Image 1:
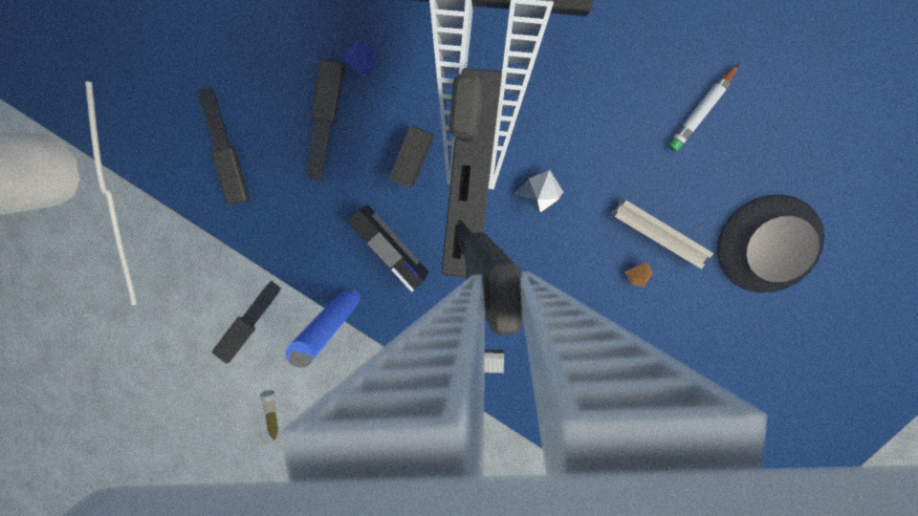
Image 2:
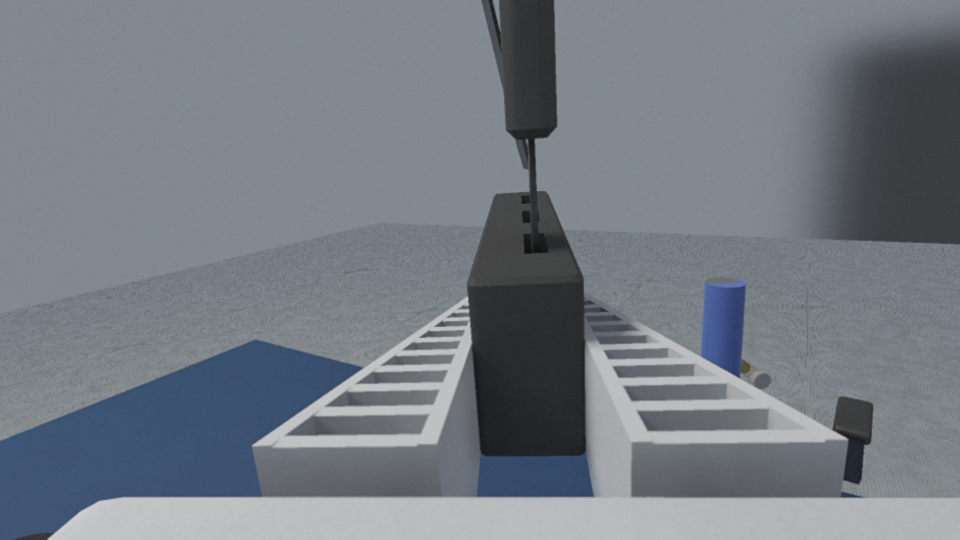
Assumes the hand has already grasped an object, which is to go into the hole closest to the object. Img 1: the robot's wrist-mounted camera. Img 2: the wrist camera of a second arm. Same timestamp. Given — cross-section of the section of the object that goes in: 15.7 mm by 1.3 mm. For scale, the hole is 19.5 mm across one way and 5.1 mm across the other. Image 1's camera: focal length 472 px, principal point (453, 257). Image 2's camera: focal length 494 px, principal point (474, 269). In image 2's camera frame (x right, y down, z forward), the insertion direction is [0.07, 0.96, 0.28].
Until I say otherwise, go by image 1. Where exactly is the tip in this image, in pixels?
(458, 231)
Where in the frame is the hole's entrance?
(458, 241)
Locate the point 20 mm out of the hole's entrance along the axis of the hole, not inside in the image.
(455, 248)
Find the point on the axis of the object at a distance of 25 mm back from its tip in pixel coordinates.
(465, 241)
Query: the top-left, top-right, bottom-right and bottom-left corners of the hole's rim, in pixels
(455, 224), (464, 225), (460, 259), (451, 258)
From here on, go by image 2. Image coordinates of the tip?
(527, 169)
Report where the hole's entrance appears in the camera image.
(528, 199)
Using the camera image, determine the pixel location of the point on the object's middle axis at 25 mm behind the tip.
(509, 93)
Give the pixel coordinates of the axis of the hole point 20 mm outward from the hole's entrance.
(526, 141)
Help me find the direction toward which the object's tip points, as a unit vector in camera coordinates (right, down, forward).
[0.26, 0.93, 0.24]
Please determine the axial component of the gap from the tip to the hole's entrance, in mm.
11.2
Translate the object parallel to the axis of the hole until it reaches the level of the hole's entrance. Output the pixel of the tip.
(528, 202)
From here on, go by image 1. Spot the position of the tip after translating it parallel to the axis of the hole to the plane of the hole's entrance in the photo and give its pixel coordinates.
(459, 228)
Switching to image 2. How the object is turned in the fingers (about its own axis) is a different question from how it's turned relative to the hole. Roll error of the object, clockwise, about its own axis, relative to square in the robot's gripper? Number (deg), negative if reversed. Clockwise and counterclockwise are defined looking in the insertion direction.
3
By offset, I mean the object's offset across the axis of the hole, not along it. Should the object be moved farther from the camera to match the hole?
Yes
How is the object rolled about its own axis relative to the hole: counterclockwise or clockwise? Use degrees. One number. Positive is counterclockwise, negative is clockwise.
8
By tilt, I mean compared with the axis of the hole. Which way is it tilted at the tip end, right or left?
right
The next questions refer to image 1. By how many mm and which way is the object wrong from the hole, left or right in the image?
0.9 mm right
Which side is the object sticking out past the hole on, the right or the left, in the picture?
right
